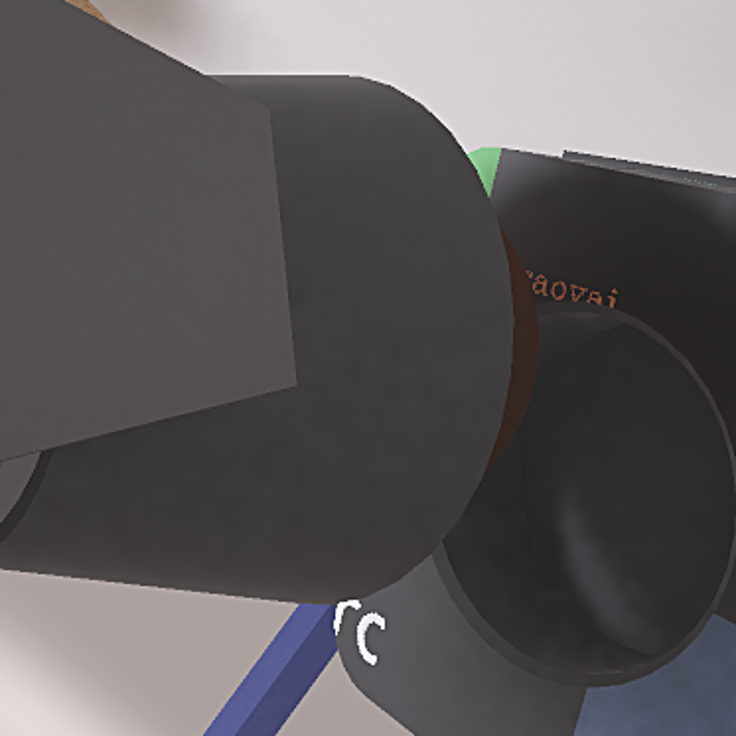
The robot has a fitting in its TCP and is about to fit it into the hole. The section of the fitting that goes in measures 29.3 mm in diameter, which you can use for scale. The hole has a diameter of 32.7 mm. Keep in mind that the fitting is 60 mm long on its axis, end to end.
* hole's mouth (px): (558, 491)
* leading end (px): (410, 346)
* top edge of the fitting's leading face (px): (409, 195)
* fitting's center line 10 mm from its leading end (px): (330, 341)
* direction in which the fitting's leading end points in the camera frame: [0.83, 0.03, 0.55]
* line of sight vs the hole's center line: 39 degrees

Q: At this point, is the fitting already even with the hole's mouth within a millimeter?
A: no
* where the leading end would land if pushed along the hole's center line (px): (493, 349)
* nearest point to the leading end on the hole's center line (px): (473, 495)

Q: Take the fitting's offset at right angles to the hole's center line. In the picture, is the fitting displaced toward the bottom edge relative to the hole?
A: No

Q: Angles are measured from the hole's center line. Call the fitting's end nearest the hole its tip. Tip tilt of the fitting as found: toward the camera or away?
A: As found, the tip is tilted 3° away from the camera.

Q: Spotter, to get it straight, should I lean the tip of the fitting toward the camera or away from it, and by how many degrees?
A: Toward the camera, 3°

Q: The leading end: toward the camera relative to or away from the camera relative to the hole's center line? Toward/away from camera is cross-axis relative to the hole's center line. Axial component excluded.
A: away

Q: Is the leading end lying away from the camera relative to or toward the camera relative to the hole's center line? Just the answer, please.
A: away
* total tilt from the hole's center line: 3 degrees
